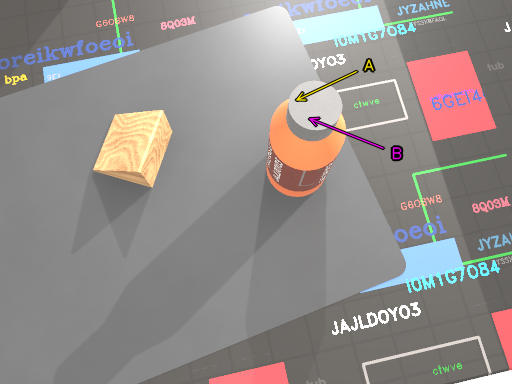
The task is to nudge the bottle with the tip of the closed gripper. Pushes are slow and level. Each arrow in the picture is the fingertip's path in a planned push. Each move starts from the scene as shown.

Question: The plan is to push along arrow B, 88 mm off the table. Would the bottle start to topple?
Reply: Yes.

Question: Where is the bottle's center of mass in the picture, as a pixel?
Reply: [303, 145]

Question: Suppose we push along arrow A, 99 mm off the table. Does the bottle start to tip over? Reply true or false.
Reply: true
